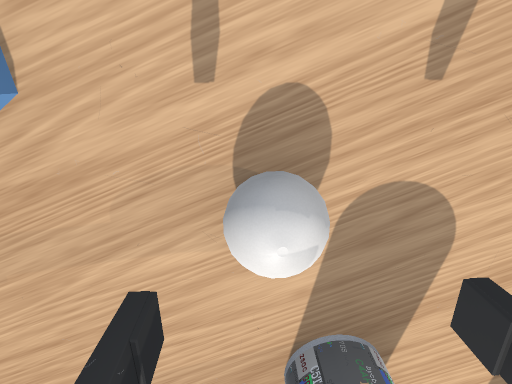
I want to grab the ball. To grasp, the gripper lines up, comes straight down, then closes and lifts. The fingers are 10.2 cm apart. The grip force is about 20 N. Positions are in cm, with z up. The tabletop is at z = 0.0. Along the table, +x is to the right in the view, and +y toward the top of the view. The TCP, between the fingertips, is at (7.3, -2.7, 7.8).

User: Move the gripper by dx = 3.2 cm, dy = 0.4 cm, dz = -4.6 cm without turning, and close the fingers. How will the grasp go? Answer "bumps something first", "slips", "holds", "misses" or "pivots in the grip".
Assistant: bumps something first

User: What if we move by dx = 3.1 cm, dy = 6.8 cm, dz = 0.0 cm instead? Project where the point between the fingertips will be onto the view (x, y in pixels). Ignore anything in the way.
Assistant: (443, 103)
